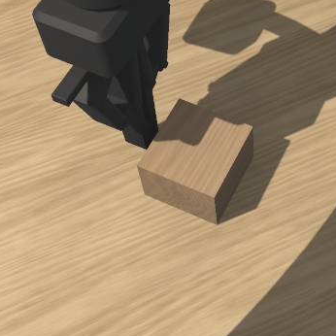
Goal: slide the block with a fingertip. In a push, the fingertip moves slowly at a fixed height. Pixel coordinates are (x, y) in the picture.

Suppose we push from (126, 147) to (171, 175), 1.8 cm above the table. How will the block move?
It slides, and turns counterclockwise by about 15° (seen from above).

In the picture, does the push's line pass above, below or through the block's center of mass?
Below it

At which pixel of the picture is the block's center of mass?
(198, 161)
